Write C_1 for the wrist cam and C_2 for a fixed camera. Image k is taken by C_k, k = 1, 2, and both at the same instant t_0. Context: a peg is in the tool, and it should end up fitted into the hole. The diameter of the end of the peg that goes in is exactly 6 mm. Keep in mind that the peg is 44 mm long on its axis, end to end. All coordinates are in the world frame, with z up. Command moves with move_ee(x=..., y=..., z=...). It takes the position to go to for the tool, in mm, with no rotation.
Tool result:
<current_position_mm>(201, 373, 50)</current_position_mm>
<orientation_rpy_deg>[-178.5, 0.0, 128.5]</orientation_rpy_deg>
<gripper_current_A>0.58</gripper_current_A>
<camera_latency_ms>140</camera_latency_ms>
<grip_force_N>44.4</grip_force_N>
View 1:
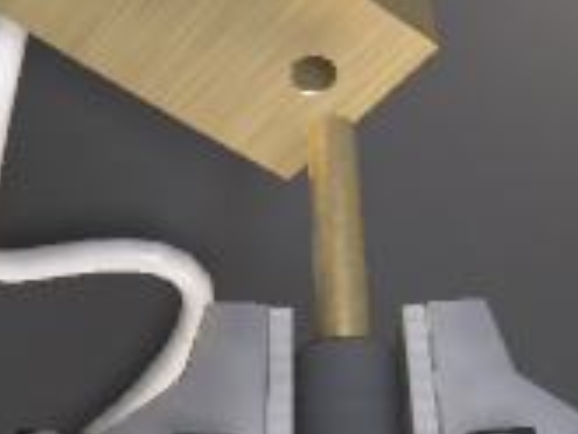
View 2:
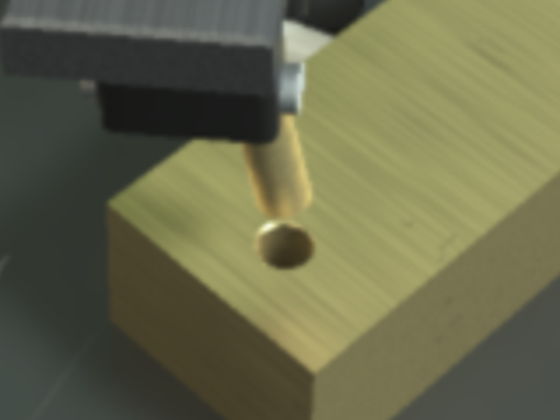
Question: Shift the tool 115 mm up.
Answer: move_ee(x=201, y=373, z=165)

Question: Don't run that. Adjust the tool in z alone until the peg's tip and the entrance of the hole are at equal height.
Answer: move_ee(x=201, y=373, z=40)
